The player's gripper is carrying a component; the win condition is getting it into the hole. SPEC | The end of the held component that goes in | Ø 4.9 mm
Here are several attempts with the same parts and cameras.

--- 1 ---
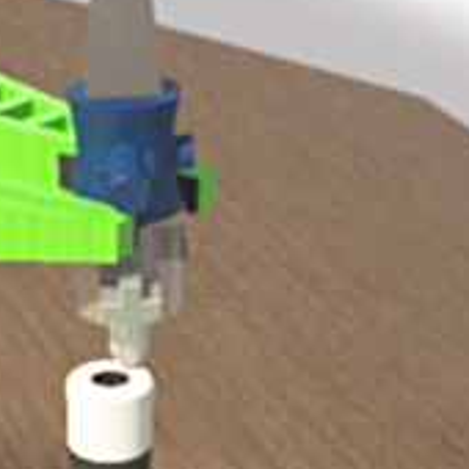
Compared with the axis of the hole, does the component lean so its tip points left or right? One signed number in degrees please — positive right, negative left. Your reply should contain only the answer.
2
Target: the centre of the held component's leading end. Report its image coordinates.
(129,358)
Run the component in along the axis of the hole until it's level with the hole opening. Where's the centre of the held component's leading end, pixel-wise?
(129,366)

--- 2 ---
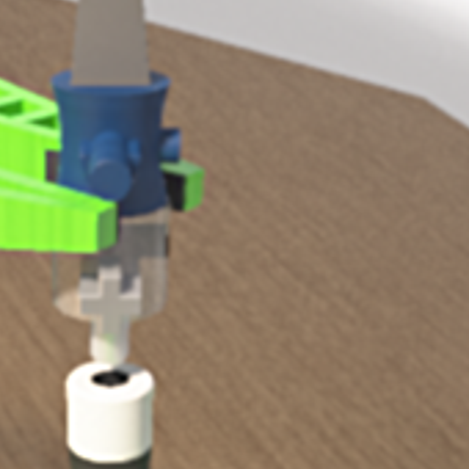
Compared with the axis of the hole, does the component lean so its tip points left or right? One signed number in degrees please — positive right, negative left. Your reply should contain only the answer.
0
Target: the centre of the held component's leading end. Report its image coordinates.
(109,359)
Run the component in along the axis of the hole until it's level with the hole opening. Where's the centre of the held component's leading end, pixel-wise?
(109,378)

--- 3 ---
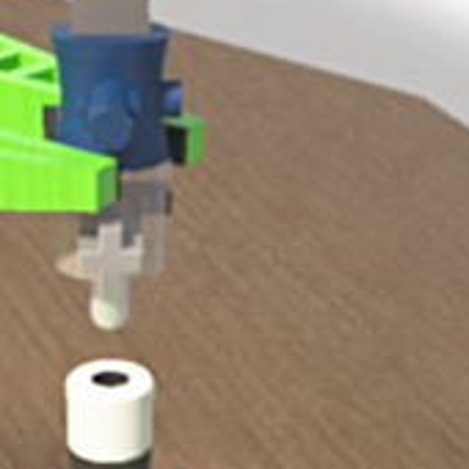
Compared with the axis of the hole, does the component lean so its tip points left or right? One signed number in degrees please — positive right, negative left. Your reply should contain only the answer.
0
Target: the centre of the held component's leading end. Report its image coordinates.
(110,321)
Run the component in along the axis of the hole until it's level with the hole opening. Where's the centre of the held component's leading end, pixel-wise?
(110,378)

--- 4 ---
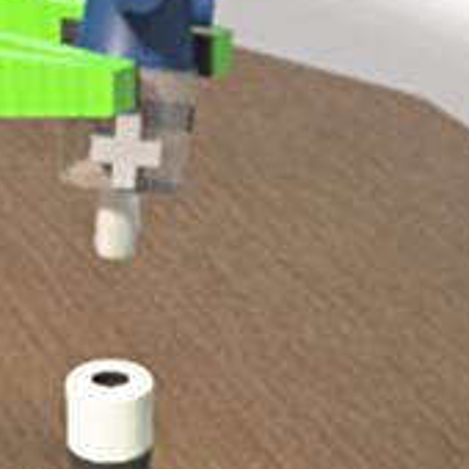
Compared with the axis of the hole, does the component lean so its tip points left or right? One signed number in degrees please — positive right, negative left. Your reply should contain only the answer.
-5
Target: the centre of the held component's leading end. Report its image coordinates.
(115,254)
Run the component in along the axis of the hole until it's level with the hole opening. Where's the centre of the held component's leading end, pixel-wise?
(114,400)

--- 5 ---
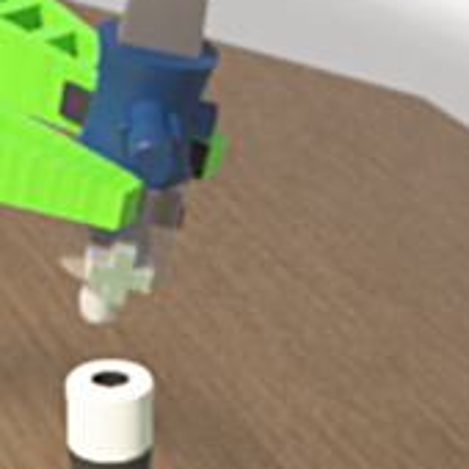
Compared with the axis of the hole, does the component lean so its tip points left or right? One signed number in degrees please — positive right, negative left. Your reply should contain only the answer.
-12
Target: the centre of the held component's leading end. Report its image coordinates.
(96,314)
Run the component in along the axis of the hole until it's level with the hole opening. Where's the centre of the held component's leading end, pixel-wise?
(97,375)

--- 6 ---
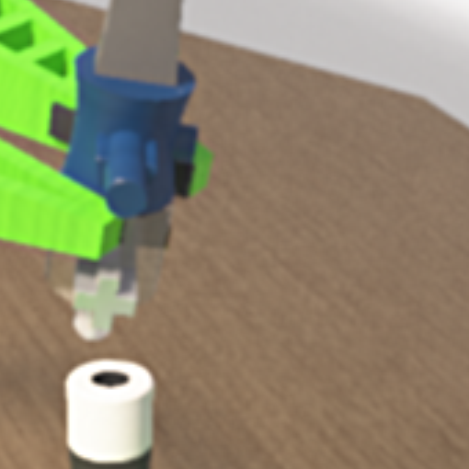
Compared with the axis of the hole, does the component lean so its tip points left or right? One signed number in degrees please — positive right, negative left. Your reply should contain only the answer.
-8
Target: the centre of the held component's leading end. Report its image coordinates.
(92,330)
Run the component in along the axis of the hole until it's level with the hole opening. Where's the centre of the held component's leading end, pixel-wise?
(92,370)

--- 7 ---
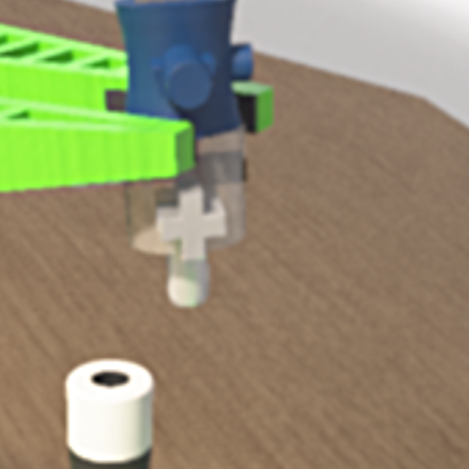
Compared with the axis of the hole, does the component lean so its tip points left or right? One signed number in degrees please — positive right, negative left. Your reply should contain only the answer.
5
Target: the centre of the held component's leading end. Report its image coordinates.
(189,301)
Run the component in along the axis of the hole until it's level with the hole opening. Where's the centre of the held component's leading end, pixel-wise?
(185,385)

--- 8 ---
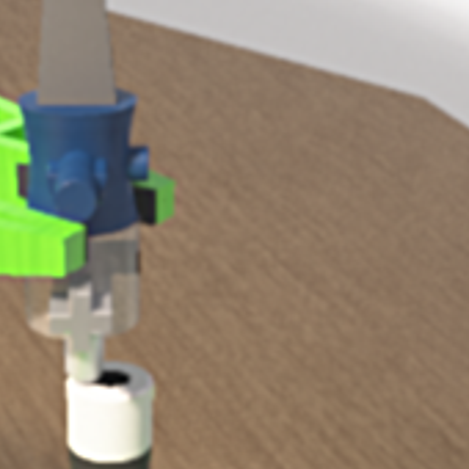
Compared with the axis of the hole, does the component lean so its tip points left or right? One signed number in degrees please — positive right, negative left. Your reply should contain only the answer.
1
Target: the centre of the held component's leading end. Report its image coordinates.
(85,375)
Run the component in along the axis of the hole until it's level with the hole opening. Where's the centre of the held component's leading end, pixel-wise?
(85,381)
